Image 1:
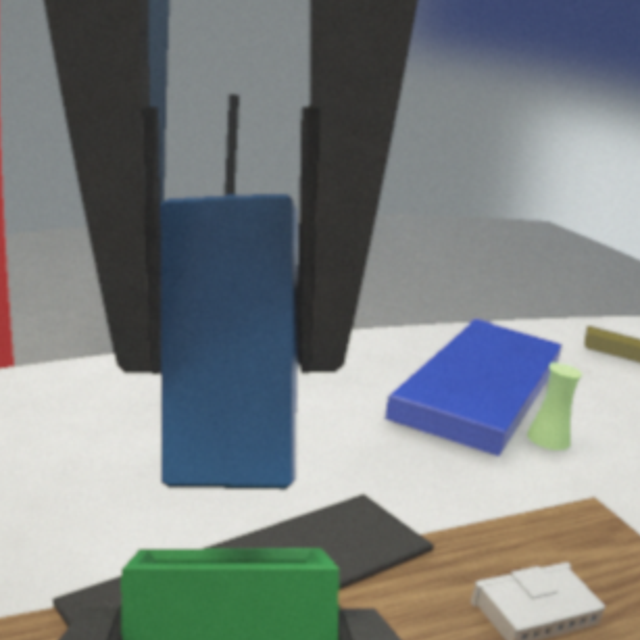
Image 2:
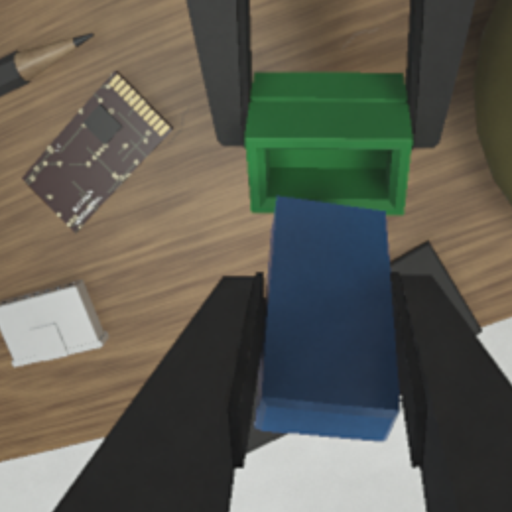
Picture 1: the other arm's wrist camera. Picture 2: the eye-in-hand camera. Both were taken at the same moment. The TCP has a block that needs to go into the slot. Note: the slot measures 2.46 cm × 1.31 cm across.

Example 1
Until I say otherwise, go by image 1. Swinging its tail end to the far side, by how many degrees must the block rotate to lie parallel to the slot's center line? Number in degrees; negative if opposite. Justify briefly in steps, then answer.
Tip at (230, 487)
30 mm back along its center line: (230, 293)
If it were straight, that would be at (230, 294)
The difference has a component of 1.9 px to the near side
At about 1.22 px/mm, that's 1.9 / 1.22 = 1.6 mm
Its tail end leans asin(1.6 / 30) = 3° that way, so its tip points to the far side
=> 3

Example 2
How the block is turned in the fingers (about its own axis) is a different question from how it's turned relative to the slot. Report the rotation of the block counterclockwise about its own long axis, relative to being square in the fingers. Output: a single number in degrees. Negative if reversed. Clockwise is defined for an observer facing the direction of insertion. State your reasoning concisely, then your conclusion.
Across its tip, its midline runs from (173, 486) to (288, 488)
Square in the fingers, that would run from (171, 487) to (288, 487)
So it's rolled about 10° clockwise
=> -10

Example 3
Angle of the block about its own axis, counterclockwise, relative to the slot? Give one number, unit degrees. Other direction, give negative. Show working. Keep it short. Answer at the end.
Across its tip, its midline runs from (173, 486) to (288, 488)
Matched to the slot, that would run from (171, 487) to (288, 487)
So it's rolled about 10° clockwise
=> -10

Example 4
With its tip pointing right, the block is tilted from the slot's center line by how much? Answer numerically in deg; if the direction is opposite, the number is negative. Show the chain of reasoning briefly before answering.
Tip at (230, 487)
30 mm back along its center line: (230, 293)
If it were straight, that would be at (230, 294)
The difference has a component of 0.0 px left
At about 6.49 px/mm, that's 0.0 / 6.49 = 0.0 mm
Its tail end leans asin(0.0 / 30) = 0° that way
=> 0

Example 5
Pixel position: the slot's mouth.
(230, 556)

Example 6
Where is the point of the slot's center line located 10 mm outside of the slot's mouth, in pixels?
(230, 492)

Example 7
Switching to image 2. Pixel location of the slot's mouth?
(328, 179)

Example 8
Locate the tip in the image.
(327, 217)

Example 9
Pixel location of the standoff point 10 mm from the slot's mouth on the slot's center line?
(328, 215)

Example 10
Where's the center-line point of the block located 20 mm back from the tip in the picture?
(327, 298)

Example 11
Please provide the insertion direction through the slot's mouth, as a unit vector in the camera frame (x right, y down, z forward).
[0.01, -0.69, 0.72]

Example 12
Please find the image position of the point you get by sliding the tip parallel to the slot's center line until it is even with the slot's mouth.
(327, 178)

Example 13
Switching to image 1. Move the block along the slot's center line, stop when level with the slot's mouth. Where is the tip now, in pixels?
(230, 557)
